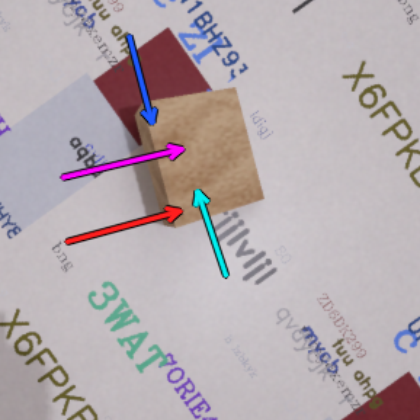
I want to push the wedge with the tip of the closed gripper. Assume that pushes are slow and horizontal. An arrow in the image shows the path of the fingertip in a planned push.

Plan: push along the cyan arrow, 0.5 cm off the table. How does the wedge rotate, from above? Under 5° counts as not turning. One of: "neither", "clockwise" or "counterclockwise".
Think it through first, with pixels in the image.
The push goes from (226, 275) to (197, 191).
In the image, it goes mostly up.
The center of mass is at (190, 158).
The push's line passes through the center of mass.
Pushing up, through the center of mass, slides it with almost no turn.
Answer: neither
